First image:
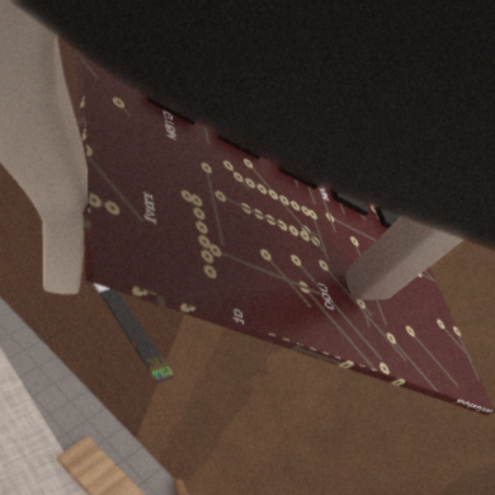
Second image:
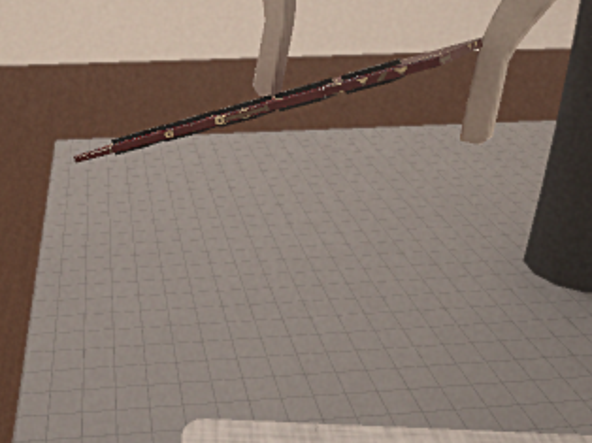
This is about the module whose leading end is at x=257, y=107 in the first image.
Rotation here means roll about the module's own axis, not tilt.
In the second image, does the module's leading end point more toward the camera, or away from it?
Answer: toward
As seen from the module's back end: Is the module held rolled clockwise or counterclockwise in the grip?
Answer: clockwise
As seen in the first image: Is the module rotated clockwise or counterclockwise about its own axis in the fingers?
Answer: clockwise
